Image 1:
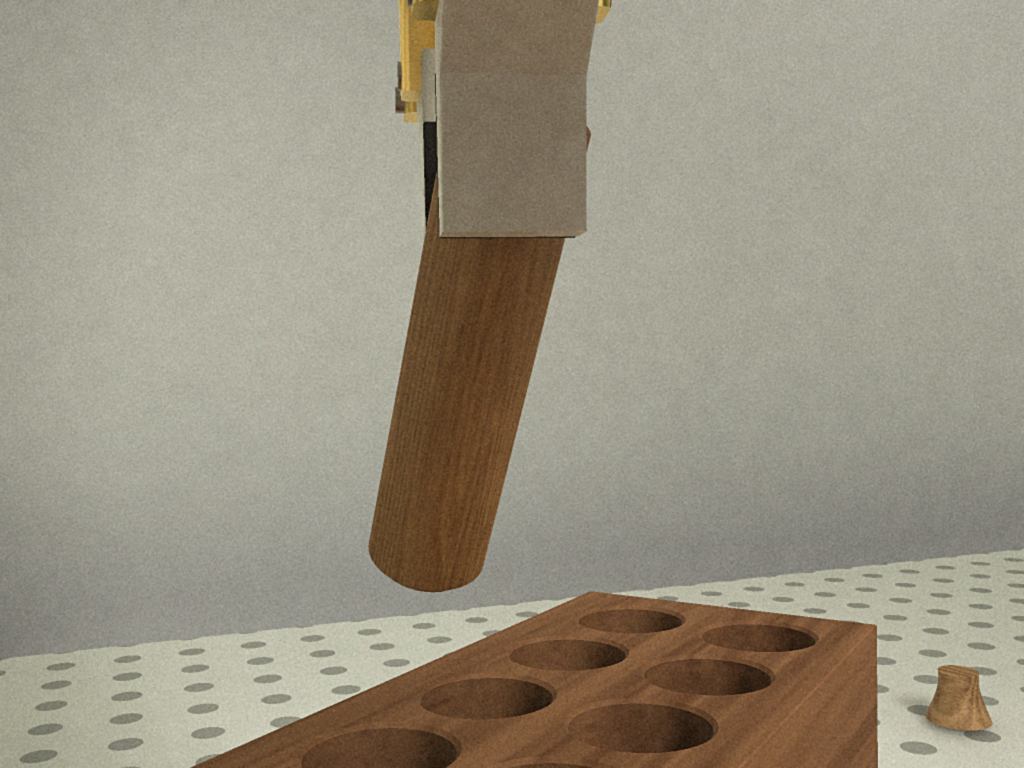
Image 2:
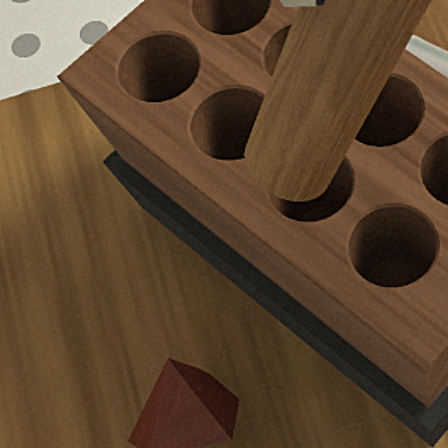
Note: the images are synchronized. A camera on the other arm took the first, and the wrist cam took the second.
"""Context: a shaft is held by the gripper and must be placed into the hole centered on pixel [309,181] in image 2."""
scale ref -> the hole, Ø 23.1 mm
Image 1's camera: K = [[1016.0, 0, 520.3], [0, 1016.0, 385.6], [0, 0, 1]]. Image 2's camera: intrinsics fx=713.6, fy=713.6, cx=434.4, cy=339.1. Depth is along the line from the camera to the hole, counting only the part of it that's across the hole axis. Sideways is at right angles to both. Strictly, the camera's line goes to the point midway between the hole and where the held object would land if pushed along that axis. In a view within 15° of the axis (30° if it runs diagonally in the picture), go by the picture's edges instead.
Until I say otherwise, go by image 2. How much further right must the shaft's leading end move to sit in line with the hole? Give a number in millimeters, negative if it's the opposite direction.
+4.4
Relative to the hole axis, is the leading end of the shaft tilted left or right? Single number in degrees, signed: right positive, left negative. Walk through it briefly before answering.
Leading end at (286, 169)
30 mm back along its center line: (328, 78)
If it were straight, that would be at (252, 88)
The difference has a component of 74.9 px right
At about 5.14 px/mm, that's 74.9 / 5.14 = 14.6 mm
Its top leans asin(14.6 / 30) = 29° that way, so its leading end points left
Answer: -29
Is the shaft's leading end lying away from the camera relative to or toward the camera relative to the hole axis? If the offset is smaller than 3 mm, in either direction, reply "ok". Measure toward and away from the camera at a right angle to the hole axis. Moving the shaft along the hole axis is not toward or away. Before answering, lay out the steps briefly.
Image 2: leading end at (286, 169), hole at (309, 181)
Image 1: leading end at (424, 561), hole at (486, 694)
Let g be the gap along the axis, d the offset away from image 2's camera, and s the offset to the right in image 2
s ≈ -4.4 mm
In image 2 it looks 4.2 mm out along the axis: 0.52 g + 0.85 d + 0.02 s = 4.2
In image 1 it looks 22.3 mm out along the axis: 0.95 g + 0.15 d - 0.28 s = 22.3
Solving: g = 23.7 mm, d = -9.4 mm
Answer: Toward
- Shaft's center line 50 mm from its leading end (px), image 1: (481, 300)
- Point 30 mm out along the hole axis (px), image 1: (483, 523)
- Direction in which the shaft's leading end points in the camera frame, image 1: [-0.21, 0.87, 0.45]
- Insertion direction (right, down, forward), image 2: [0.01, 0.30, 0.96]
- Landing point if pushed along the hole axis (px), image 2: (305, 216)
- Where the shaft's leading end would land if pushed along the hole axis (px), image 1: (427, 697)
